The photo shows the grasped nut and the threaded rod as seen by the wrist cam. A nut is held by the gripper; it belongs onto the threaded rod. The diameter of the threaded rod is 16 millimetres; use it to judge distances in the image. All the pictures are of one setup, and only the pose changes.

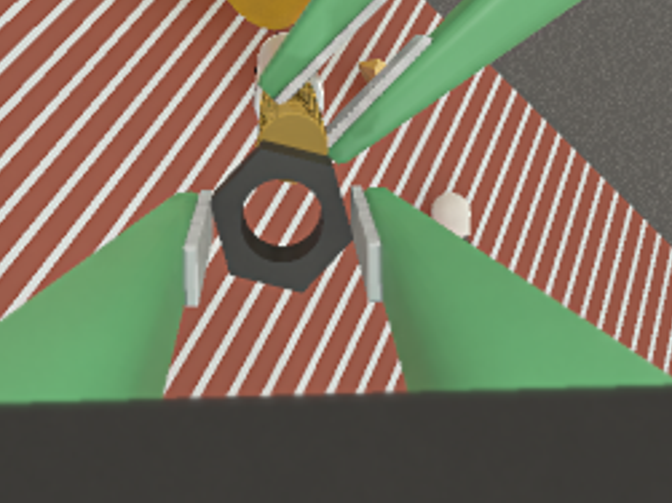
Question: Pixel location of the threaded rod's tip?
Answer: [292, 148]

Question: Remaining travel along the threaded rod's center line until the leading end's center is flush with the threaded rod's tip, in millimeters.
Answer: Hard to tell from nearly end-on: about 0 to 8 mm. A side view would settle it.

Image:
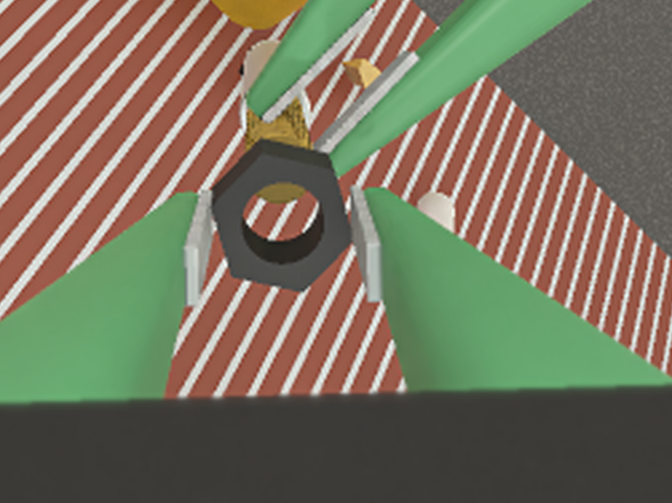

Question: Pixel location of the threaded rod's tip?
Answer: [279, 169]

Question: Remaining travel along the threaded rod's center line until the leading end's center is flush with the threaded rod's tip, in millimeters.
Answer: Hard to tell from nearly end-on: about 0 to 7 mm. A side view would settle it.

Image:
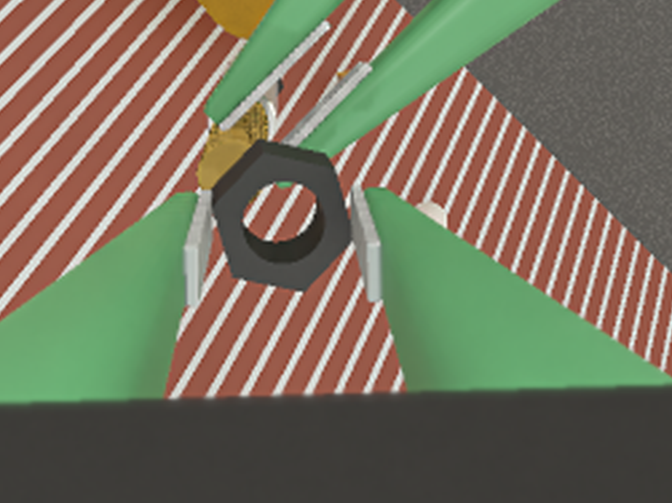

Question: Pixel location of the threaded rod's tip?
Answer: [231, 174]

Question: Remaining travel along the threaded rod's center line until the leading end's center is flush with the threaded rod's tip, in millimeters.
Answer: Hard to tell from nearly end-on: about 0 to 15 mm. A side view would settle it.

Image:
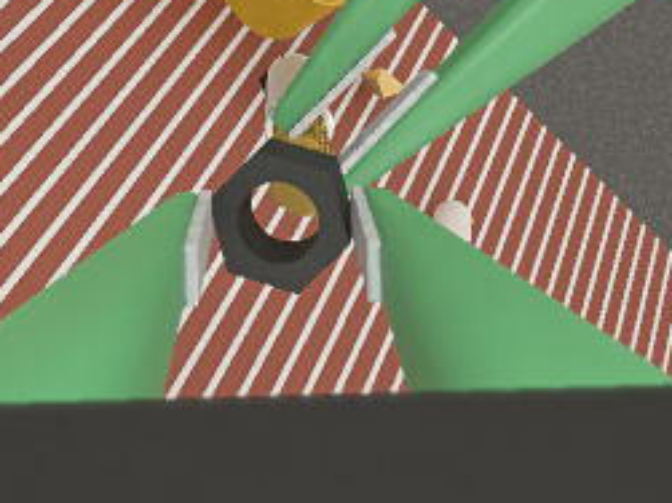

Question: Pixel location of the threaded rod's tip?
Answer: [305, 183]

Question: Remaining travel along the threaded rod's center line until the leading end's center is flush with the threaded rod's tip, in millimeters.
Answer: 12.6 mm

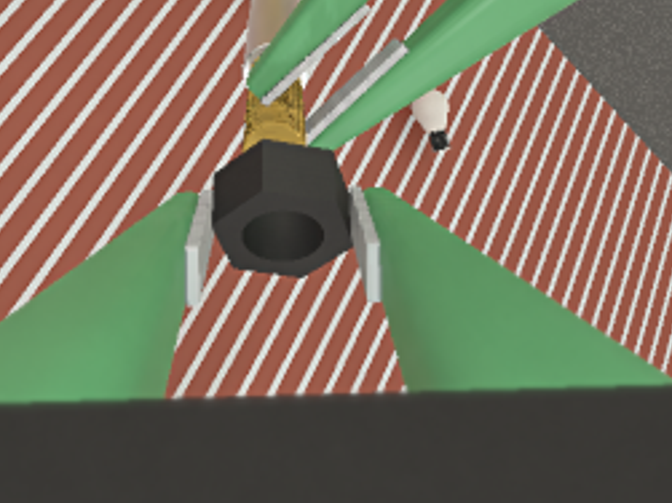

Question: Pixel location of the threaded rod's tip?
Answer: [274, 154]

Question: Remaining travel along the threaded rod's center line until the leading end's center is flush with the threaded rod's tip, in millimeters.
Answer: 25.6 mm

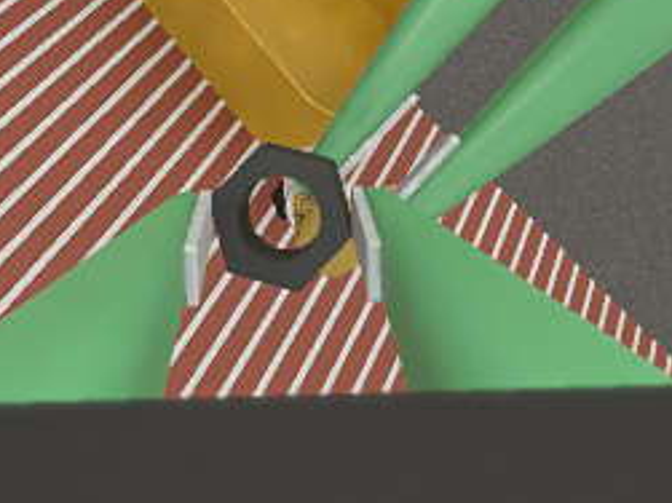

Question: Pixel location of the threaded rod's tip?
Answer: [331, 241]

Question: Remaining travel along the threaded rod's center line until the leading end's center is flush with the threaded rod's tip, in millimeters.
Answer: Hard to tell from nearly end-on: about 0 to 17 mm. A side view would settle it.

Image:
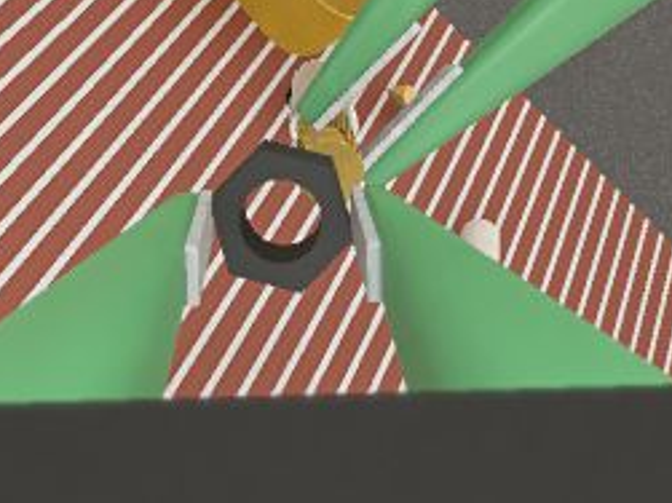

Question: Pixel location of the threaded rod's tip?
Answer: [329, 172]

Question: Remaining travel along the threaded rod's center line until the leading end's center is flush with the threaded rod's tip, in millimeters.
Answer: Hard to tell from nearly end-on: about 0 to 17 mm. A side view would settle it.
